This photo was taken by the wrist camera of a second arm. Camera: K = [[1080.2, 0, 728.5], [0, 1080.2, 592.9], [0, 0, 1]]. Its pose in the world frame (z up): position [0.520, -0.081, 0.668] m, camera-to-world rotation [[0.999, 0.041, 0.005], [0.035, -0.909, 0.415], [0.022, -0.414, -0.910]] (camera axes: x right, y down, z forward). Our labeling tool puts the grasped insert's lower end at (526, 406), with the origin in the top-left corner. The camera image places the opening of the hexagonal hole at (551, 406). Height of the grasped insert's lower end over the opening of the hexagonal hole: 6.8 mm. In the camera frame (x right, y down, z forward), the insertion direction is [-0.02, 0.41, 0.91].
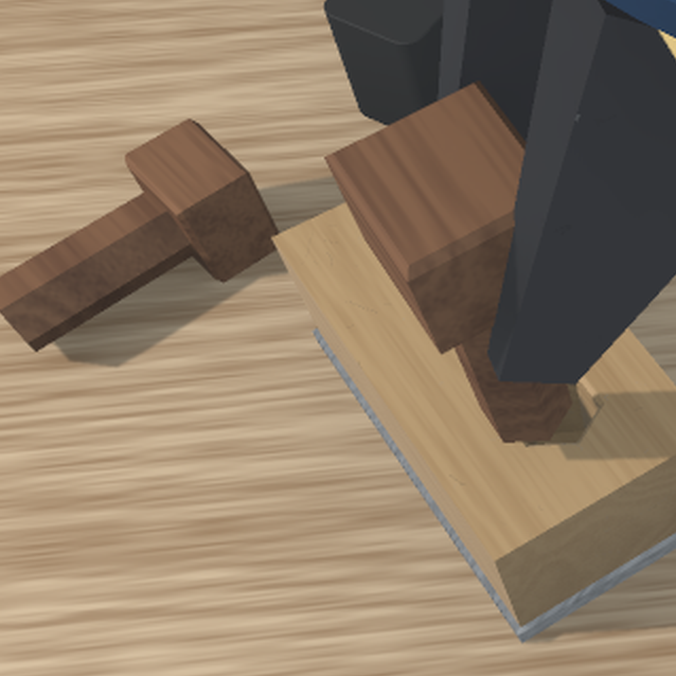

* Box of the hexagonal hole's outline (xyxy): [506, 371, 596, 442]
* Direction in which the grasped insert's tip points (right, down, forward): [0.00, 0.34, 0.94]
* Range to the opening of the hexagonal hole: 17.8 cm
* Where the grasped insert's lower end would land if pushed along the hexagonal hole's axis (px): (533, 430)
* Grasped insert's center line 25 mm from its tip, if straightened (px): (498, 297)
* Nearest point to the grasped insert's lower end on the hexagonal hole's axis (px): (546, 381)
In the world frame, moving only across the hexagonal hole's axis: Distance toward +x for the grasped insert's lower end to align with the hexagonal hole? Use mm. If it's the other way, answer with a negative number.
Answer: 2.5
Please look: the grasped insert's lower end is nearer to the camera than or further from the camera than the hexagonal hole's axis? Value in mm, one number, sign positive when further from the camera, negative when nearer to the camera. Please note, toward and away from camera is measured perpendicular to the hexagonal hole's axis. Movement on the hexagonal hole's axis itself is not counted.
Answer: -3.8
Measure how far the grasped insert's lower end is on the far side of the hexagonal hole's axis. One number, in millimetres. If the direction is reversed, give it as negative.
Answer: -3.8
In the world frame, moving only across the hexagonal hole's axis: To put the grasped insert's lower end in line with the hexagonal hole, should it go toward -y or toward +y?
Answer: +y
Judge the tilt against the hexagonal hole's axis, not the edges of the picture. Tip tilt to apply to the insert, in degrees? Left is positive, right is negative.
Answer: +3°
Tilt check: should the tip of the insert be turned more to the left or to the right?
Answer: left
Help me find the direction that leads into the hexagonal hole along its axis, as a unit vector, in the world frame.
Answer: [0.00, 0.00, -1.00]
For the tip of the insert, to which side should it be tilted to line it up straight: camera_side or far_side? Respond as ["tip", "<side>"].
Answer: ["tip", "camera_side"]
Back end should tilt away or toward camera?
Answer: away
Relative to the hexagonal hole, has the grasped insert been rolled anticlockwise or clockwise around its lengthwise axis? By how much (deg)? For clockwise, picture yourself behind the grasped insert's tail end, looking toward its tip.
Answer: 2° clockwise
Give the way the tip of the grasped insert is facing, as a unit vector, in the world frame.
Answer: [0.02, 0.08, -1.00]
